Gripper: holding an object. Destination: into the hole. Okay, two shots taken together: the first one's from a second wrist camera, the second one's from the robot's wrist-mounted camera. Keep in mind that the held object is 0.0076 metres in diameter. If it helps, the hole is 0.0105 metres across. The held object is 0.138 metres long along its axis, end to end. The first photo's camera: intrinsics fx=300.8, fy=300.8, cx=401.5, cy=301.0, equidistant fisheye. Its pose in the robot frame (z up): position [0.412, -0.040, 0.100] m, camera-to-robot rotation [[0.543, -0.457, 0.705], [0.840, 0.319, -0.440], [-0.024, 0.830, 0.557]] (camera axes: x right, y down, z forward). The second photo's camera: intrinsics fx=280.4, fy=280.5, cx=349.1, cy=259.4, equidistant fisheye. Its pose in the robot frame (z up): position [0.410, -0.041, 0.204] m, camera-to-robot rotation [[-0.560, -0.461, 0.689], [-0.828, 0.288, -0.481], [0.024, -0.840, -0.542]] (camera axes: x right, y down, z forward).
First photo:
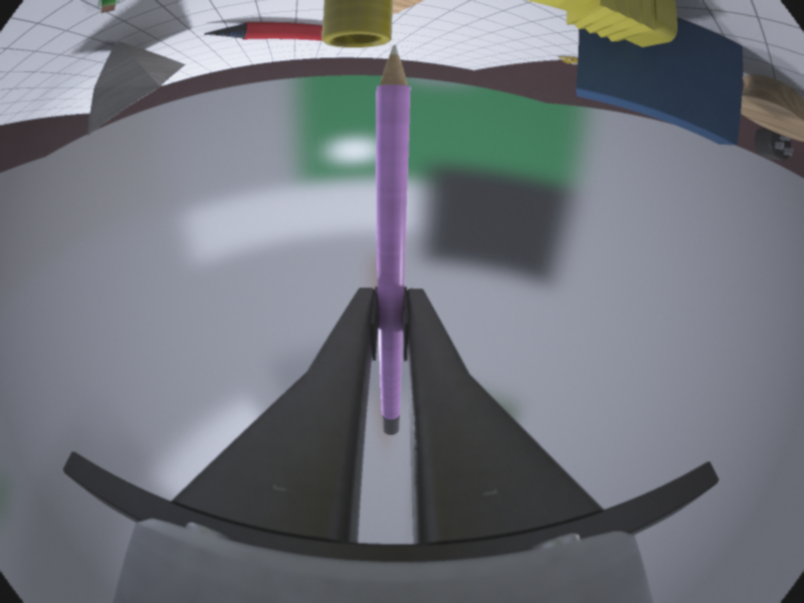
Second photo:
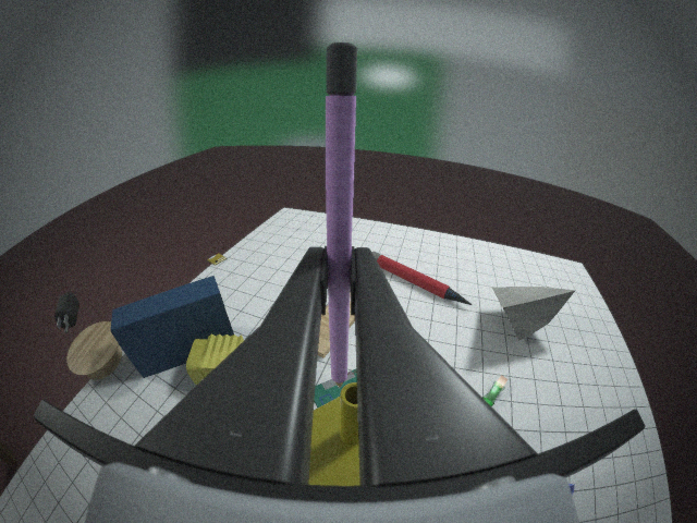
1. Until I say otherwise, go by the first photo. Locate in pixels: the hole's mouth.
[357, 41]
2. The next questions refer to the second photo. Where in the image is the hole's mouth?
[355, 394]
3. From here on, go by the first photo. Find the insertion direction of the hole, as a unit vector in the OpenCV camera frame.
[0.02, -0.83, -0.56]
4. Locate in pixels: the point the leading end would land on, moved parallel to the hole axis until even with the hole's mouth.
[394, 44]
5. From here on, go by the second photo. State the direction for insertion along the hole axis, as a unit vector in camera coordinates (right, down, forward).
[-0.02, 0.84, 0.54]
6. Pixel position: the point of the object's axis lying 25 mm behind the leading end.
[339, 358]
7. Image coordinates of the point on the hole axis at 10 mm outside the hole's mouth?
[356, 384]
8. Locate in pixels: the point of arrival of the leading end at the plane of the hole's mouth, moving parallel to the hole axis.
[339, 387]
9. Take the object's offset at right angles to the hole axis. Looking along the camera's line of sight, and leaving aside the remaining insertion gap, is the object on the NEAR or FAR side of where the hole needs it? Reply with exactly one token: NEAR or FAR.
FAR
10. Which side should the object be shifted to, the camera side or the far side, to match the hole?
The camera side, 4 mm.
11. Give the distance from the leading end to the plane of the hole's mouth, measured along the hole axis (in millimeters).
0
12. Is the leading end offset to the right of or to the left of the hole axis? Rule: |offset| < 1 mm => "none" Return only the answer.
Left
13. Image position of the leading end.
[339, 387]
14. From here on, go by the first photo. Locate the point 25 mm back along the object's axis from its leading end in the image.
[392, 145]
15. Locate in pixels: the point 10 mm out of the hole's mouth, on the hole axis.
[356, 82]
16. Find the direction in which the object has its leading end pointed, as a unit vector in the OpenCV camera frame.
[0.02, -0.83, -0.56]
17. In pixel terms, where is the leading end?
[394, 44]
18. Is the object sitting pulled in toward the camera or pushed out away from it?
Pushed out away from the camera, 3 mm.
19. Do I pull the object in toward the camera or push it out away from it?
Pull it in toward the camera, 3 mm.
